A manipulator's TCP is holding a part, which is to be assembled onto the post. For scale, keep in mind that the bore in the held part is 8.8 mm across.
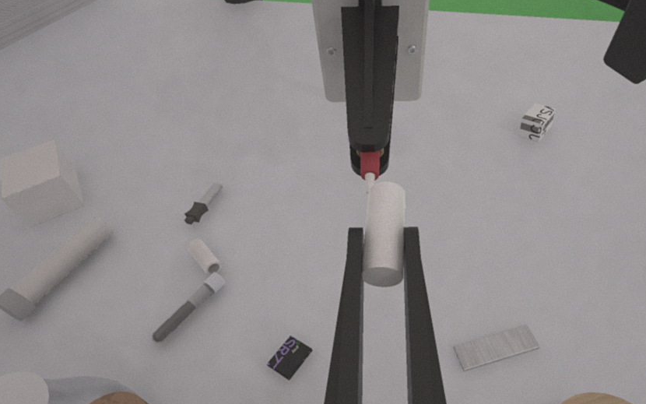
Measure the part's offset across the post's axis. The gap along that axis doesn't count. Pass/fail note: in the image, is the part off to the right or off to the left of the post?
Off to the right
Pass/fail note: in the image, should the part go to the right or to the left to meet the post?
To the left
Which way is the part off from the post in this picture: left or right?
right
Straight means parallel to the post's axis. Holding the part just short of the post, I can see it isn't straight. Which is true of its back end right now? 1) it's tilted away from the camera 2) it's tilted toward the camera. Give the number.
2
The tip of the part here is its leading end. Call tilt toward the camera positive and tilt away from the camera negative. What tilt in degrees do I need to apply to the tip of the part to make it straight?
+4°
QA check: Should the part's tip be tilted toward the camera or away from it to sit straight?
The tip should be tilted 4° toward the camera.
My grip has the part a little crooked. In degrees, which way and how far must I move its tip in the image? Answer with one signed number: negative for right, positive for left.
3°
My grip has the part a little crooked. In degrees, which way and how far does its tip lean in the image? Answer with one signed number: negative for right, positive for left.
-3°
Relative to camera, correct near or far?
Far
